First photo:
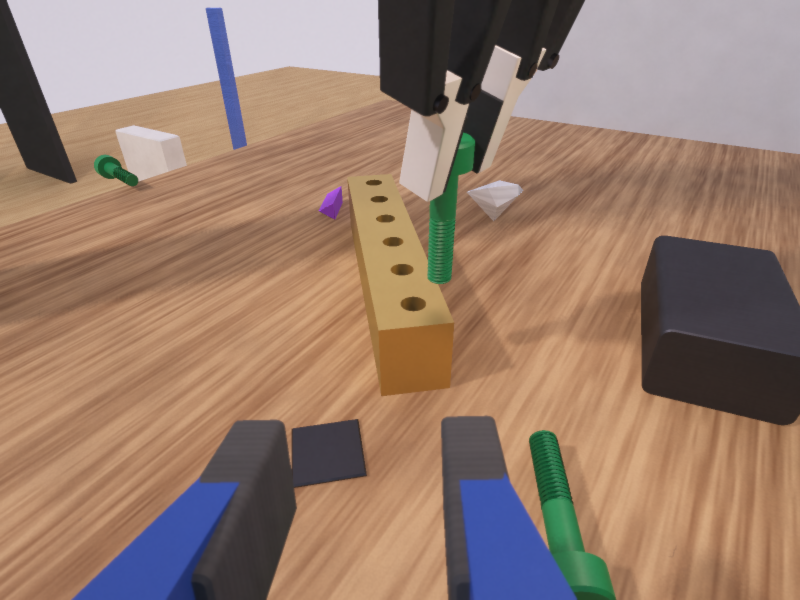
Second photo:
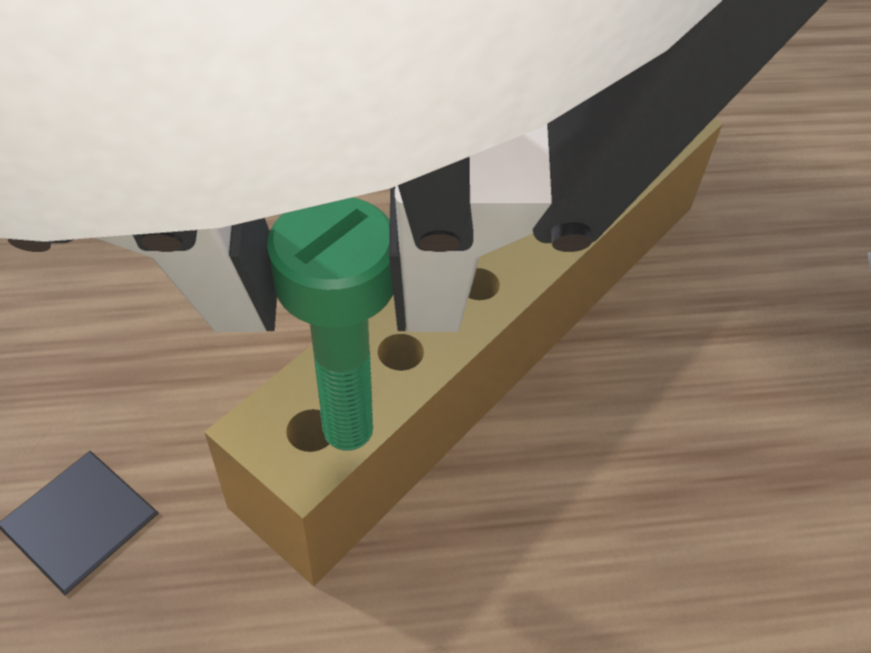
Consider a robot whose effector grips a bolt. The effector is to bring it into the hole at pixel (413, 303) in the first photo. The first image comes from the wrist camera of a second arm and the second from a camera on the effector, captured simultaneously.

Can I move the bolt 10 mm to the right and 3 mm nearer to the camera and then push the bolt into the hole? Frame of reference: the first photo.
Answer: No. That move goes the wrong way. Shift the bolt 10 mm to the left and 3 mm nearer to the camera. Then guide it straight in.

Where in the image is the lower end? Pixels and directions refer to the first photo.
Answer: (439, 278)

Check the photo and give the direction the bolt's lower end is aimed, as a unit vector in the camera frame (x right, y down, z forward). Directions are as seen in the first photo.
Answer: [0.00, 0.82, 0.57]

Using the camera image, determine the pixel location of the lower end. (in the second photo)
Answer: (348, 430)

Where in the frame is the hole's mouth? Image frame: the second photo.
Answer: (311, 430)

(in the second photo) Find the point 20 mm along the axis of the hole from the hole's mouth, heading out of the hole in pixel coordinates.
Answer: (304, 375)

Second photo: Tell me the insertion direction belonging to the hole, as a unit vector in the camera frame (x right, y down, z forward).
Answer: [-0.05, 0.62, 0.78]

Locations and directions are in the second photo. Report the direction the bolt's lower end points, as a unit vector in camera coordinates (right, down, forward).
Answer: [-0.04, 0.61, 0.79]

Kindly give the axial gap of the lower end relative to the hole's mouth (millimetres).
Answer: 11 mm

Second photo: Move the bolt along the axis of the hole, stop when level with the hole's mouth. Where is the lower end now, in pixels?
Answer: (349, 457)

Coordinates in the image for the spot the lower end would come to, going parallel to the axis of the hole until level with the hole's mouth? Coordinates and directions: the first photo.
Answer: (438, 300)

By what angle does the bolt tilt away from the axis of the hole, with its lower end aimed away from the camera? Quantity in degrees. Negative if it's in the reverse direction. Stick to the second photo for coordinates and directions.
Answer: 1
